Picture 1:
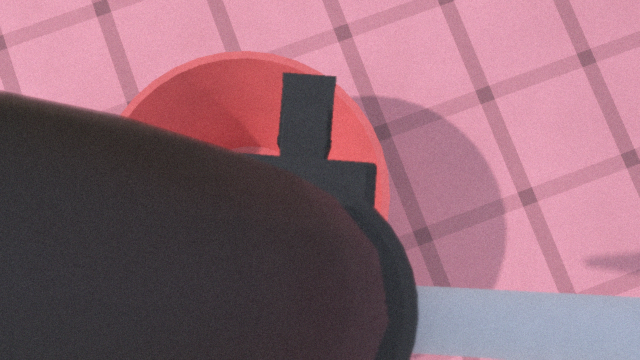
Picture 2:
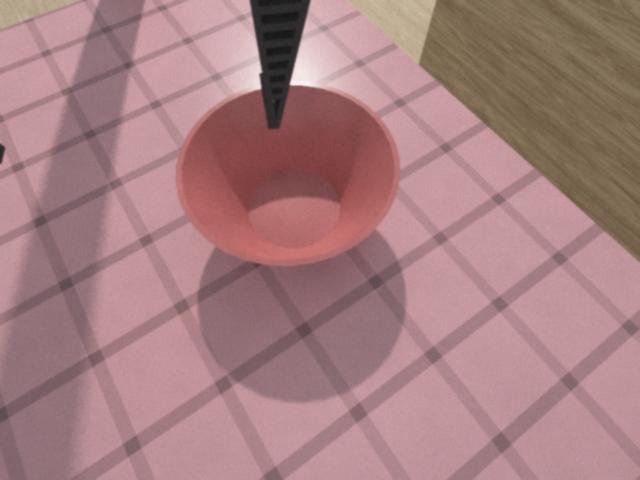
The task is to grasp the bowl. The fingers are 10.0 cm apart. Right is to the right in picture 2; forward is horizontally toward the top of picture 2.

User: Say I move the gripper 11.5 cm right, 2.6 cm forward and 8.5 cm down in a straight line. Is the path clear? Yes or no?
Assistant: Yes
